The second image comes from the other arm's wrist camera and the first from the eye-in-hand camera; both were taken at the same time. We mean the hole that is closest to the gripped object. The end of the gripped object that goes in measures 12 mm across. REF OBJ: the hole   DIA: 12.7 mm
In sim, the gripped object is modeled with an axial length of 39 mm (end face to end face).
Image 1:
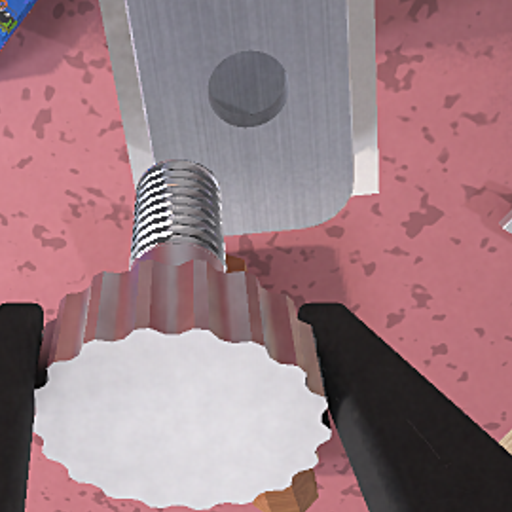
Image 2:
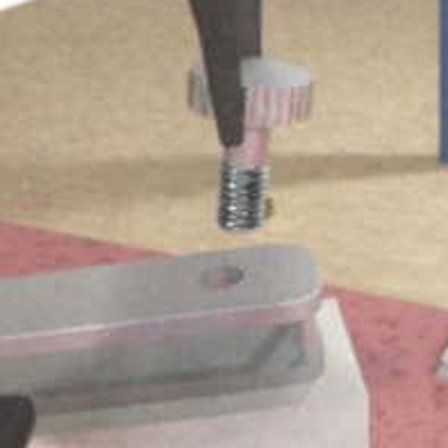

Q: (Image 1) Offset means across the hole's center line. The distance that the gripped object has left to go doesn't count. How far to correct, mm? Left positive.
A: -10.4 mm
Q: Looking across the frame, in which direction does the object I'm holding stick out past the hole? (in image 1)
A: To the left.
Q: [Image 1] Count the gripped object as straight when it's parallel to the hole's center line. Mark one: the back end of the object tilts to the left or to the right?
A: right
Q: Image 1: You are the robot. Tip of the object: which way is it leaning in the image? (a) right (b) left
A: b
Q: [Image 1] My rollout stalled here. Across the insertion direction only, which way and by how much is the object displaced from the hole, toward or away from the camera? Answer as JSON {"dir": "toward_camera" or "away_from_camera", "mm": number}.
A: {"dir": "away_from_camera", "mm": 7.5}
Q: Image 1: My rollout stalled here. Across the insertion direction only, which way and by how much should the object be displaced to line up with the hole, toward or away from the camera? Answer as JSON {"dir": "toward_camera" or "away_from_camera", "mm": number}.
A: {"dir": "toward_camera", "mm": 7.5}
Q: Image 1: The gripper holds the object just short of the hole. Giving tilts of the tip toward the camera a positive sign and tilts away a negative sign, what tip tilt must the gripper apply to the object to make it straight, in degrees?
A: -10°
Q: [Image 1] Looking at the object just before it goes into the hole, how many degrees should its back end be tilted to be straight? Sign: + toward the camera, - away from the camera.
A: +10°
